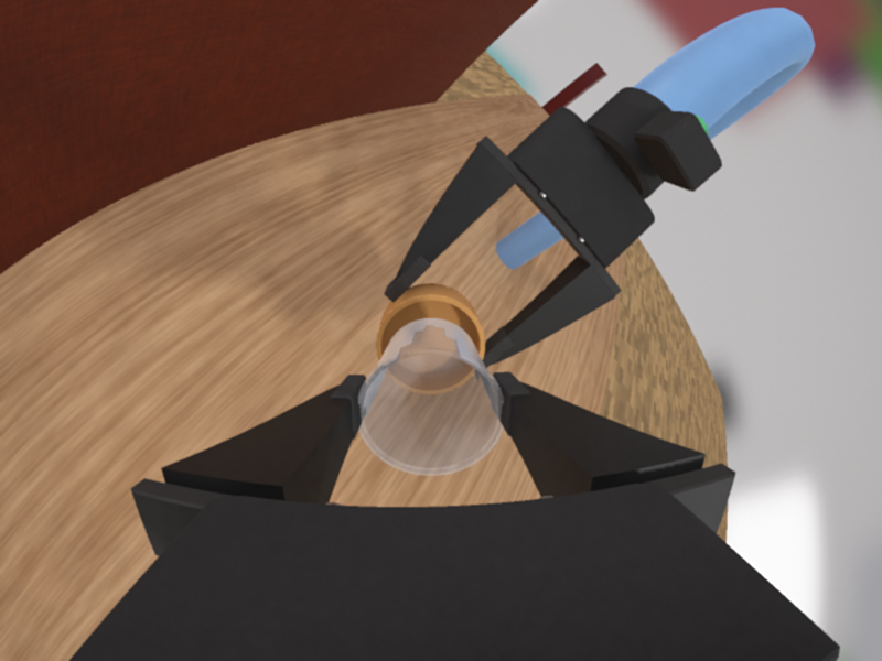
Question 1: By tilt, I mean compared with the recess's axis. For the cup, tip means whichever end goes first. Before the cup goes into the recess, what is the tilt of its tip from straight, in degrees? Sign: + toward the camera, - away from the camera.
-2.6°
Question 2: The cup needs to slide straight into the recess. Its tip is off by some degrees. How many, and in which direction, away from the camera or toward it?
2.6 degrees, away from the camera.
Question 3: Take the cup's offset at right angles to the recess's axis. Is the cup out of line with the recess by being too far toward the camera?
Yes
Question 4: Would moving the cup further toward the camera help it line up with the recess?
No
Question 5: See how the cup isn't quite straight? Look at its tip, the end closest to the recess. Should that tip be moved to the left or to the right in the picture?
Left
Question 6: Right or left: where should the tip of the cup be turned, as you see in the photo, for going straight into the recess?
left
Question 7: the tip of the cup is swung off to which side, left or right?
right
